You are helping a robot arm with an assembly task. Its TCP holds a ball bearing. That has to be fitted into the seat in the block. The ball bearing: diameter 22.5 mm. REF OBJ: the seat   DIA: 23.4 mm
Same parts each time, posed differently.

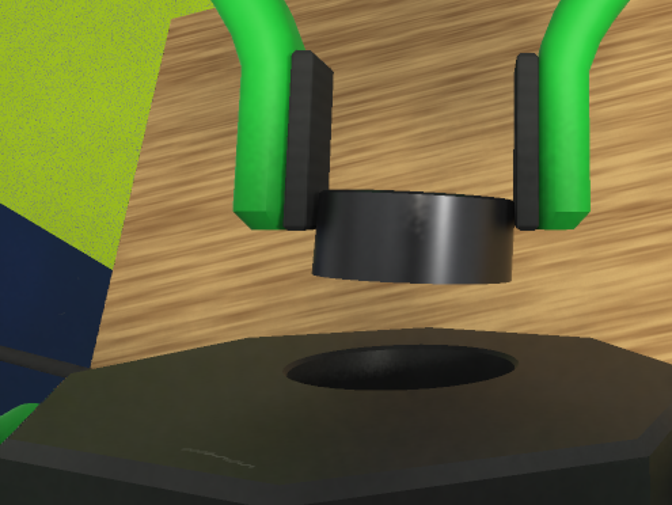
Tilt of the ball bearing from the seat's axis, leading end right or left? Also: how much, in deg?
left, 2.7 deg
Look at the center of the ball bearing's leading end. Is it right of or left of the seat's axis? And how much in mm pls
right, 0.8 mm
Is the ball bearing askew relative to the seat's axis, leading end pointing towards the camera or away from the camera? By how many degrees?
towards, 1.1 deg

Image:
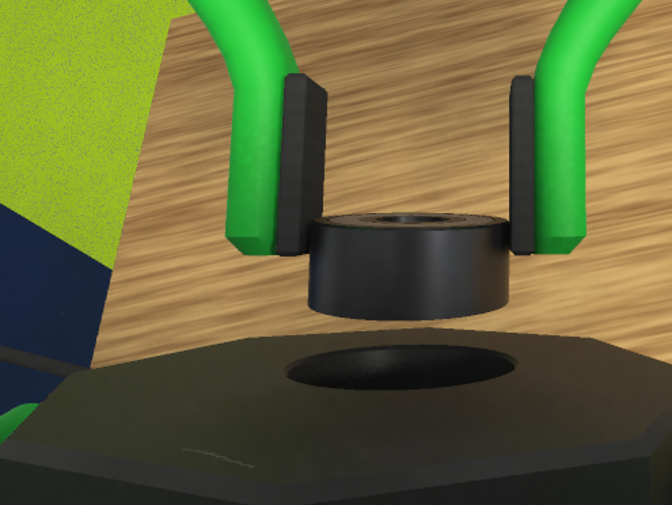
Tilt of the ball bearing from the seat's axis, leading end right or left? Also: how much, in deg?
left, 0.1 deg
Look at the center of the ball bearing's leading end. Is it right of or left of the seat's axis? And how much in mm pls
right, 0.5 mm
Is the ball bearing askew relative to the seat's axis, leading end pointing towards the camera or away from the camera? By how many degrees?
away, 4.2 deg
